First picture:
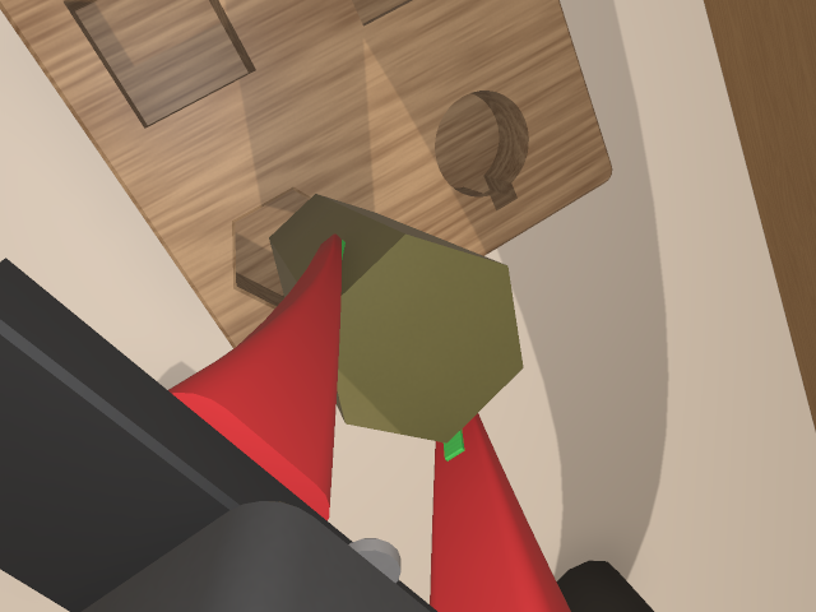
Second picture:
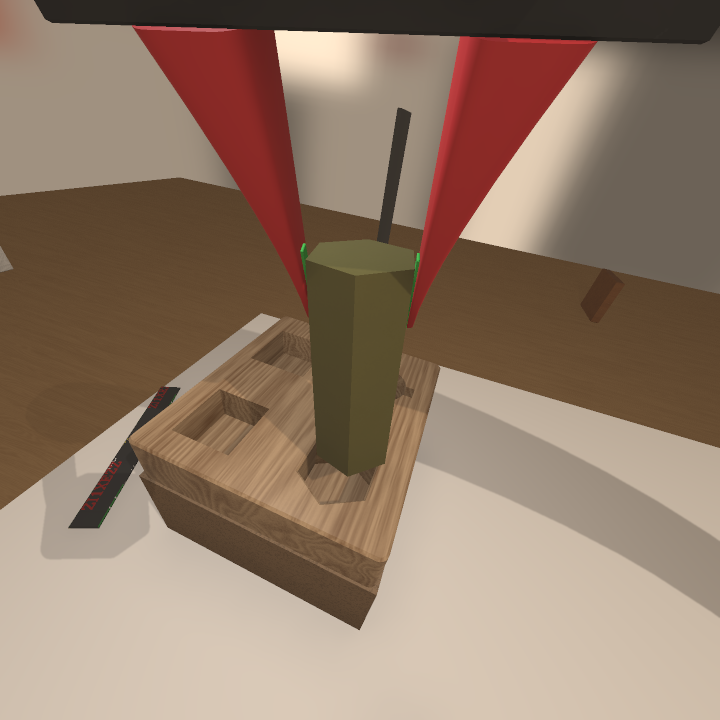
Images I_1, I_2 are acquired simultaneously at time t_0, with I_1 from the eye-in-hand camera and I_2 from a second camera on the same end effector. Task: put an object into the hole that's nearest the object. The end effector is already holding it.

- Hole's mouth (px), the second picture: (338, 467)
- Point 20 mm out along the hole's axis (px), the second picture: (341, 444)
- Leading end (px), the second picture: (353, 443)
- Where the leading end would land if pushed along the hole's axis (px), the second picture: (351, 455)
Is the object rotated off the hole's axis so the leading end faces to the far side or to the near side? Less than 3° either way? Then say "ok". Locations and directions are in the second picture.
ok
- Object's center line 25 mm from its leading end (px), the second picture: (355, 410)
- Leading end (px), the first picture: (330, 255)
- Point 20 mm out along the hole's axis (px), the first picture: (303, 269)
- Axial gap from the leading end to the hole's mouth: 10.8 mm
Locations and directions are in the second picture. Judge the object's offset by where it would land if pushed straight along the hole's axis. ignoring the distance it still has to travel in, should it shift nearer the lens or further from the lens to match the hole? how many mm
nearer the lens, 8.7 mm
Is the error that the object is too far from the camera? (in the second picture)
Yes
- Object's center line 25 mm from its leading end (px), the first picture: (345, 268)
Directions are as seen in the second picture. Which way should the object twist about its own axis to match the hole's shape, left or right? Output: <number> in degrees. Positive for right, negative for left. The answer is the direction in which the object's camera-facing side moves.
-14
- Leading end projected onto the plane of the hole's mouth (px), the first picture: (323, 248)
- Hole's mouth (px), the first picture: (292, 254)
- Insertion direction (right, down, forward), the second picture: [-0.13, 0.79, 0.60]
